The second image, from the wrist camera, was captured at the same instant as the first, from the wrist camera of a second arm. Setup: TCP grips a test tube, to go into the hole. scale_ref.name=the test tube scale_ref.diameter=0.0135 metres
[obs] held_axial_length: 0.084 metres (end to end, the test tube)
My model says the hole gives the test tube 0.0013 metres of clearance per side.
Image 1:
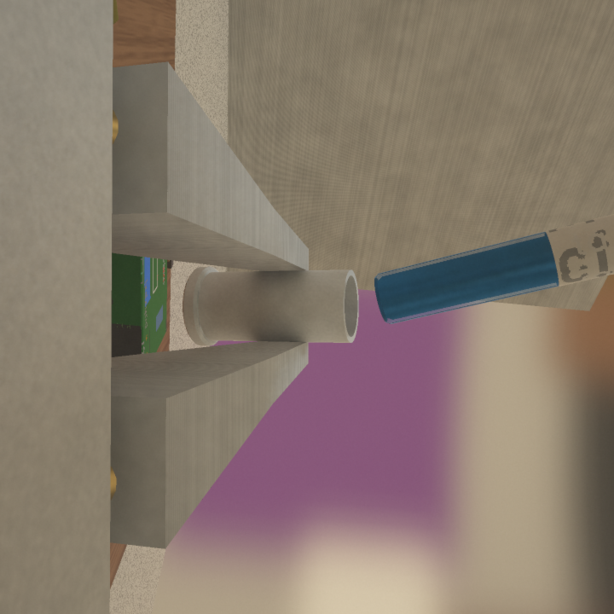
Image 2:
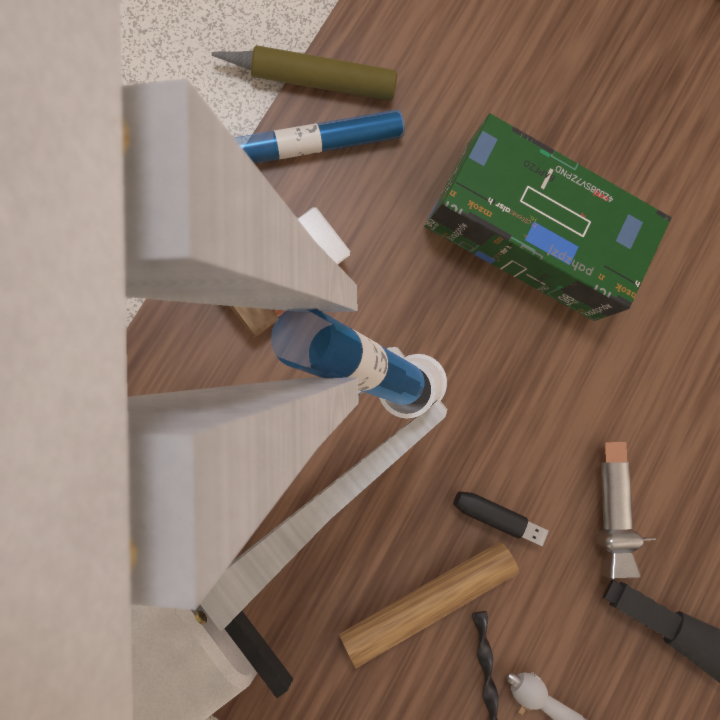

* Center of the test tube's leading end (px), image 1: (381, 299)
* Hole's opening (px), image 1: (351, 306)
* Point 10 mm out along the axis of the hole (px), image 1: (389, 306)
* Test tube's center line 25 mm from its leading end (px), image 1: (478, 276)
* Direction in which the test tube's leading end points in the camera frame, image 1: [-0.93, 0.23, 0.28]
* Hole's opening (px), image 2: (406, 389)
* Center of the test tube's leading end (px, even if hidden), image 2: (404, 383)
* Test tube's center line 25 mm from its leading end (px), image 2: (381, 373)
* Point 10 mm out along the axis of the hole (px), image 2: (403, 391)
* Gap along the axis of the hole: 7 mm
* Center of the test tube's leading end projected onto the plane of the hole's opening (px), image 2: (407, 382)
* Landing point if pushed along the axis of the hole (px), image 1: (352, 299)
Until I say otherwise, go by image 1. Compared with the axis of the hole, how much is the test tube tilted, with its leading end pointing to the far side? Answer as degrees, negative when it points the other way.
1
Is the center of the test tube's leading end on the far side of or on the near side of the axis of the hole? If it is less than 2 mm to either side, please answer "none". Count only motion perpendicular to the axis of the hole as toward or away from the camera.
none
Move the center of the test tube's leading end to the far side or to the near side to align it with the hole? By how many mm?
2 mm to the near side
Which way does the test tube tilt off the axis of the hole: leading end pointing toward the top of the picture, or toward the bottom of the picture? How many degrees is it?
13° down
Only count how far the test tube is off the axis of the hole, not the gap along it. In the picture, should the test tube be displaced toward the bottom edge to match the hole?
Yes
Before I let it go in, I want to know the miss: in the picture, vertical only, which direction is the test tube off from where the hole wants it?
Up
